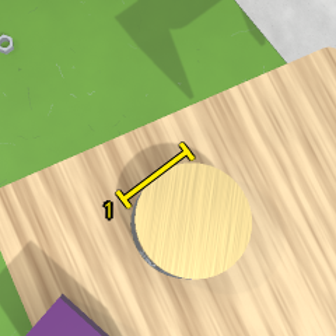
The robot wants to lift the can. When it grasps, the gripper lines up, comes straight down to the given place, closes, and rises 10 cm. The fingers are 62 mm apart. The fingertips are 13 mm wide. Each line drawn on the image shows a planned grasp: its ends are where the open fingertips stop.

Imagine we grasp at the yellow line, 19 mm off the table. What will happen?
It slips out as the fingers close.
